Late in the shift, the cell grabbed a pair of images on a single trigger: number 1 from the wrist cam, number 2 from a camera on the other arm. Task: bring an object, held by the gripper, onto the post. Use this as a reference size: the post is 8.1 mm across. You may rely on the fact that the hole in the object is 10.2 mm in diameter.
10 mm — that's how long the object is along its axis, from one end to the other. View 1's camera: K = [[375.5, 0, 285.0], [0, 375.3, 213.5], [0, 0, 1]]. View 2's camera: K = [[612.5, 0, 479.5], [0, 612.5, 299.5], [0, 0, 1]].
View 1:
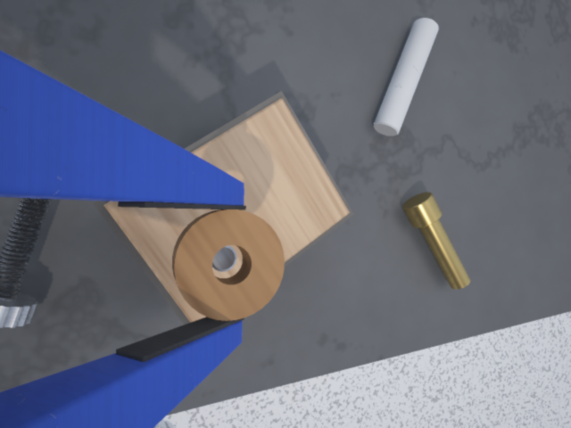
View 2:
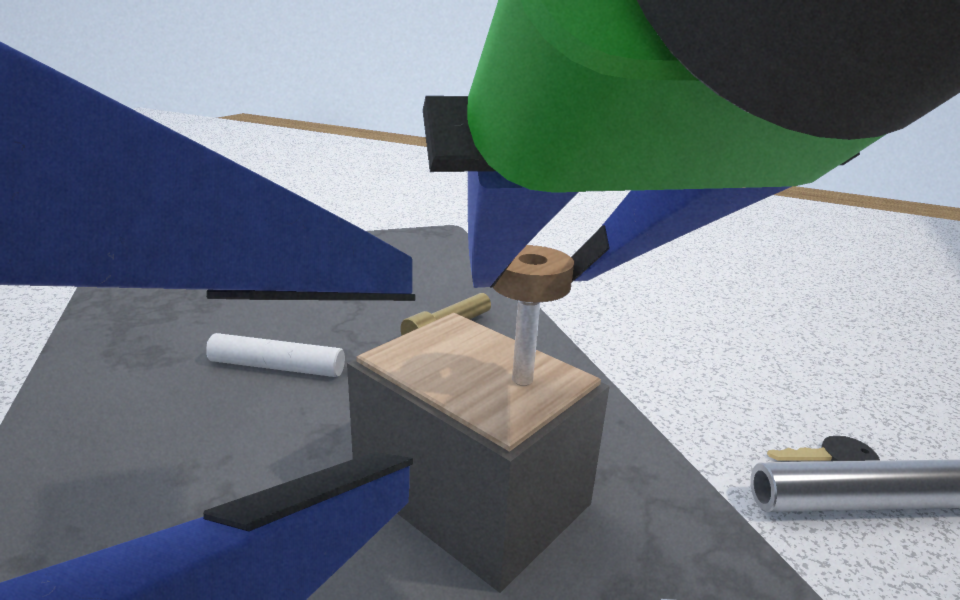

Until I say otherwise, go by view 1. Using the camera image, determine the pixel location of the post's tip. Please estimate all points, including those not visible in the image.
[223, 258]
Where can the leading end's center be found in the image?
[224, 260]
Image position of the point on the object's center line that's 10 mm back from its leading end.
[232, 264]
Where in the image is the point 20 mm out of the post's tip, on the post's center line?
[239, 268]
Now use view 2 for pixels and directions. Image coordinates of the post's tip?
[529, 298]
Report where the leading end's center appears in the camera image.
[530, 285]
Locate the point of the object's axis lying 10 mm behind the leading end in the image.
[533, 259]
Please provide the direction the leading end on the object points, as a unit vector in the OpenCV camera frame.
[-0.04, 0.90, 0.43]
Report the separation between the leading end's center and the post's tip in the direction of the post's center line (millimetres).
5.7
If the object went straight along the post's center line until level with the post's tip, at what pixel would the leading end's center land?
[529, 299]
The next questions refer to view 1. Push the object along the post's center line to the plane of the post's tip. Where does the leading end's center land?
[220, 257]
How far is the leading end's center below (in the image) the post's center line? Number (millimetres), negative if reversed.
-0.2
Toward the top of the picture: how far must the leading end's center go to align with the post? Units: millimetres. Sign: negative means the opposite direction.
-0.2
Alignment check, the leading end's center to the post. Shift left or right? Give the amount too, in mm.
0.9 mm right
